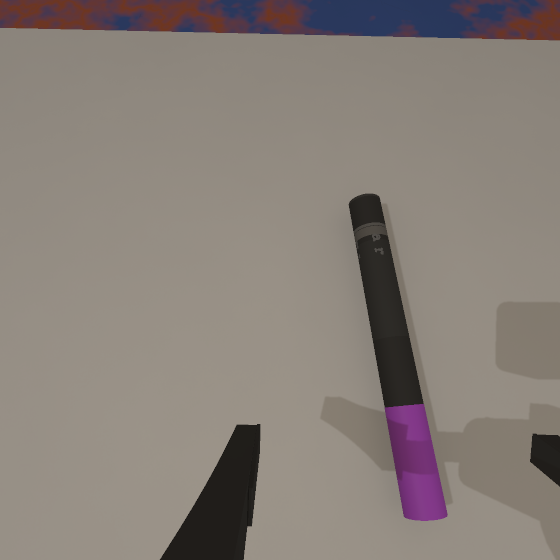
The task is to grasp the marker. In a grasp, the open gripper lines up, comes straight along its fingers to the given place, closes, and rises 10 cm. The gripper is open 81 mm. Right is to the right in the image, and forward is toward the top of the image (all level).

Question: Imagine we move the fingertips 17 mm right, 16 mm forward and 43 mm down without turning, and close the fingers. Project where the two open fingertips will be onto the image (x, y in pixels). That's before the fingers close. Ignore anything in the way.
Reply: [305, 392] and [497, 398]

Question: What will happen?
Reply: It's held firmly, and lifts cleanly.

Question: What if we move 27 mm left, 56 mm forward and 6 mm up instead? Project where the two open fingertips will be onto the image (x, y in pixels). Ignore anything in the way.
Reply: [183, 259] and [423, 267]

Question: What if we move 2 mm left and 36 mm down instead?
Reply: [257, 434] and [465, 441]

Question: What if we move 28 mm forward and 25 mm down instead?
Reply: [264, 358] and [472, 365]

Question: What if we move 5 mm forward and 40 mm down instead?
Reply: [264, 421] and [465, 428]
